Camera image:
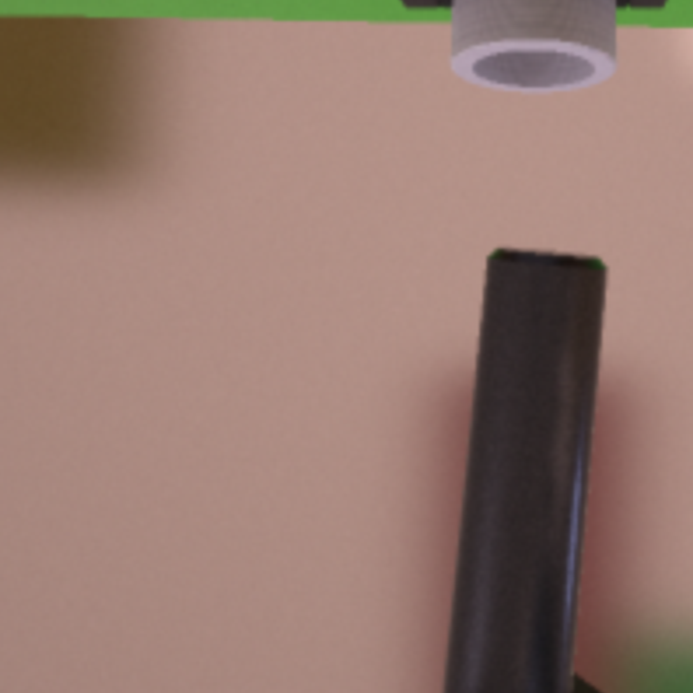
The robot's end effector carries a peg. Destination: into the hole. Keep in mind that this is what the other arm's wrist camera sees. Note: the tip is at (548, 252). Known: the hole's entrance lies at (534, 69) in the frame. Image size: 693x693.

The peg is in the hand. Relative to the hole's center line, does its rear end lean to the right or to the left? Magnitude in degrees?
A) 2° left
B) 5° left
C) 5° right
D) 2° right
B
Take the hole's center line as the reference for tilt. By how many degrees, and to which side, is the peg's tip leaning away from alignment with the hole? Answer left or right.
5 degrees, right
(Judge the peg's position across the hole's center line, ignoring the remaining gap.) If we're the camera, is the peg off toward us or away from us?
away from us
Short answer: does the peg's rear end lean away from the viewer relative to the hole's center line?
yes
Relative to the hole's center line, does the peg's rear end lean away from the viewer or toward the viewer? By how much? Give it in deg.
away, 9°
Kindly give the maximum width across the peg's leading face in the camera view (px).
101 px
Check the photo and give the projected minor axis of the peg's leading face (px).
4 px
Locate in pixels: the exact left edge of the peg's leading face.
(498, 247)
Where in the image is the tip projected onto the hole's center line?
(531, 249)
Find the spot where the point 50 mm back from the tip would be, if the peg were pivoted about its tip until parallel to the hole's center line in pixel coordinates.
(546, 630)
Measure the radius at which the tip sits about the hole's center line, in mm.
4.5 mm
